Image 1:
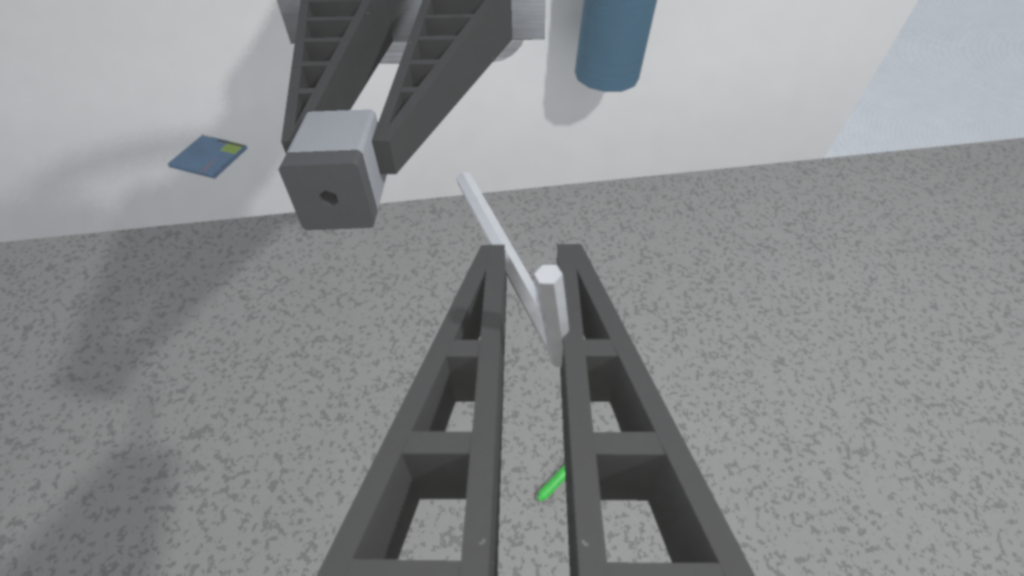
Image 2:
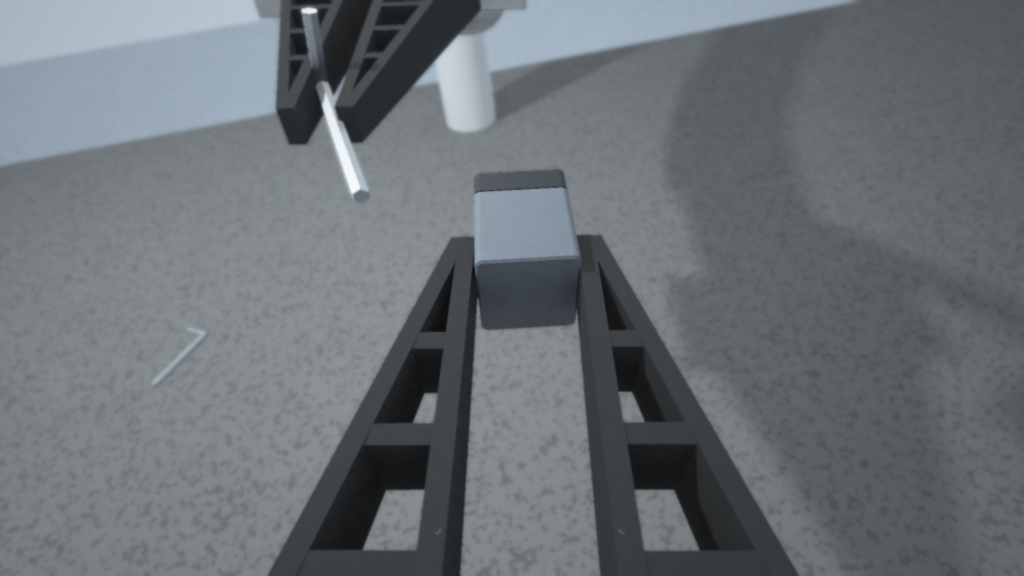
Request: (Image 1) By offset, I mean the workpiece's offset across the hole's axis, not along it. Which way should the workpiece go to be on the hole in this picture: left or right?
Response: left
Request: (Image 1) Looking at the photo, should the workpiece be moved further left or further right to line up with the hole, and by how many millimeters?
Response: Further left, 27.2 mm
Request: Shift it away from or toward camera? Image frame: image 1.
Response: Away
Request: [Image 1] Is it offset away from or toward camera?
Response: Toward
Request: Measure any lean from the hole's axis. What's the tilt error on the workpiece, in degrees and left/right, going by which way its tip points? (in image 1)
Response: 18° left
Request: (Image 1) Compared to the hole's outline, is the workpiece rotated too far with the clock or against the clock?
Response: against
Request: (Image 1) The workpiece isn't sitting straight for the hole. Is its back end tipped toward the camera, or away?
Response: Toward
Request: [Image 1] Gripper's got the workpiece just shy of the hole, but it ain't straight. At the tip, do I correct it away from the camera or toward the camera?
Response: Toward
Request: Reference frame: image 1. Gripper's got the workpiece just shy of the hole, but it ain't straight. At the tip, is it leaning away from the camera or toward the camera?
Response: Away
